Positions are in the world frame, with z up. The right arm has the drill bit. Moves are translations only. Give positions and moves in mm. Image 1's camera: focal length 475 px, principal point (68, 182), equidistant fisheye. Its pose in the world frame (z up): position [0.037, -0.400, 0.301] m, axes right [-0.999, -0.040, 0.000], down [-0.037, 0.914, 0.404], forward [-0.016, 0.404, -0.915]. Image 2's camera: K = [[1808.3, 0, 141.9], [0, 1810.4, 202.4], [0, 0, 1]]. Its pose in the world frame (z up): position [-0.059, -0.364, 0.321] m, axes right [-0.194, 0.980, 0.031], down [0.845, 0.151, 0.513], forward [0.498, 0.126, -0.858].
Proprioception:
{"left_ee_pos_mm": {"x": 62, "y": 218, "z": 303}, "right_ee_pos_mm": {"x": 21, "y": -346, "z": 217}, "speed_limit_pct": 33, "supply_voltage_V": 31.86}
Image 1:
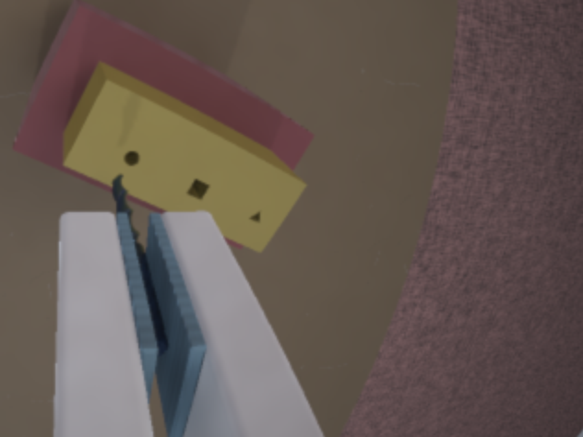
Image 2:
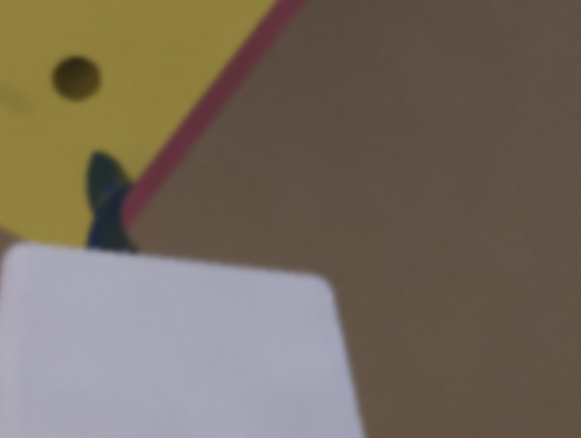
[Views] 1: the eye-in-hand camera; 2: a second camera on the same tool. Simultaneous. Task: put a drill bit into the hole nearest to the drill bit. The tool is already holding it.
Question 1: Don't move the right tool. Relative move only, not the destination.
{"x": 0, "y": 0, "z": 0}
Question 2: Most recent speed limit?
33%
